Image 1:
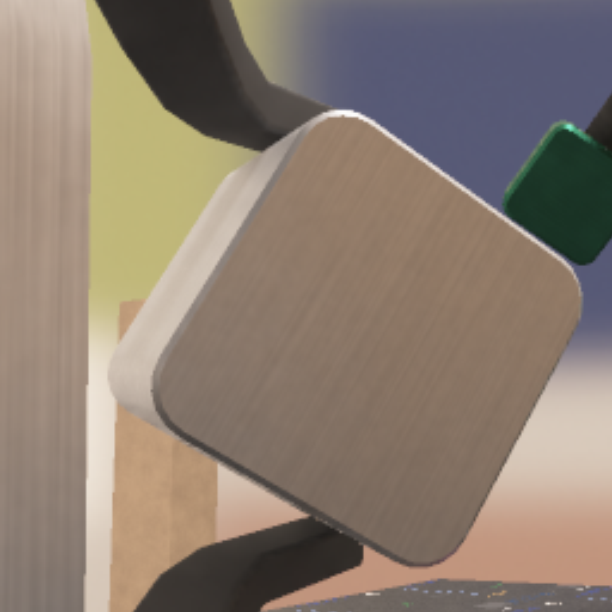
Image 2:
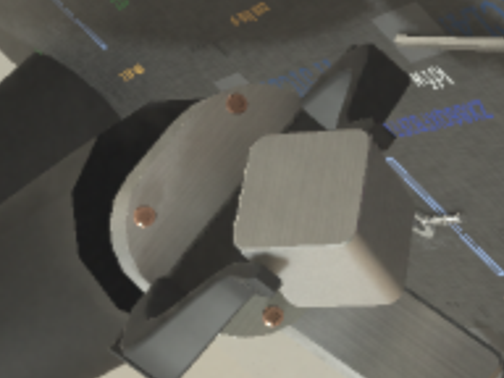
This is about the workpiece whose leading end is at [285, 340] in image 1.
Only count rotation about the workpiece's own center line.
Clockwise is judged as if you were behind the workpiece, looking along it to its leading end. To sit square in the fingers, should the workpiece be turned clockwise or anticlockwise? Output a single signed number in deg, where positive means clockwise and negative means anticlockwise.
-31

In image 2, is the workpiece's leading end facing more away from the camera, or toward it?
Toward

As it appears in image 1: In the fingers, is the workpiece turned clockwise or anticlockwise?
Clockwise

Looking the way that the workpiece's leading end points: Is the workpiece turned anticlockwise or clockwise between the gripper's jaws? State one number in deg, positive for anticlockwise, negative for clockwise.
-31

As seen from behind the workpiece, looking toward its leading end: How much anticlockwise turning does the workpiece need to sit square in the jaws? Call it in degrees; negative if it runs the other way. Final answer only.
31
